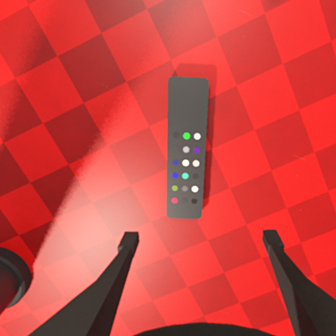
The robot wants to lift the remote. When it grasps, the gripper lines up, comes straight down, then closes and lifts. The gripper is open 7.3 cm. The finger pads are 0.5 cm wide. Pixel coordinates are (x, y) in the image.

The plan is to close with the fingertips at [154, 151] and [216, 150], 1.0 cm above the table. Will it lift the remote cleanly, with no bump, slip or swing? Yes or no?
Yes
